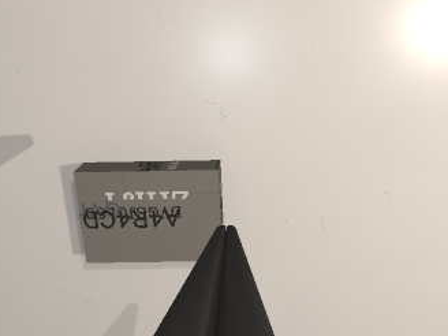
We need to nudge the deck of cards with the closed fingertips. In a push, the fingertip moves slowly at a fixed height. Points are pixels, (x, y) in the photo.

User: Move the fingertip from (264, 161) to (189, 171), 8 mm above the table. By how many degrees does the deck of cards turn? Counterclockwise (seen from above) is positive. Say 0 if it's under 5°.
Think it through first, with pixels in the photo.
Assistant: In the photo, it goes mostly left.
The center of mass is at (153, 211).
The push's line passes above the center of mass.
Pushing left, above the center of mass, turns it counterclockwise.
Answer: 11
